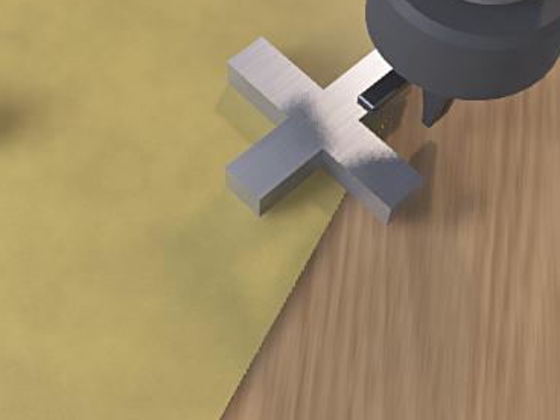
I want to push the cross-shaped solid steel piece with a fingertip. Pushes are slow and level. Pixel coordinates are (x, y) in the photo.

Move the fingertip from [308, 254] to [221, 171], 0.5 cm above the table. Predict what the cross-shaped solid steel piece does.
It slides, and turns clockwise by about 25° (seen from above).
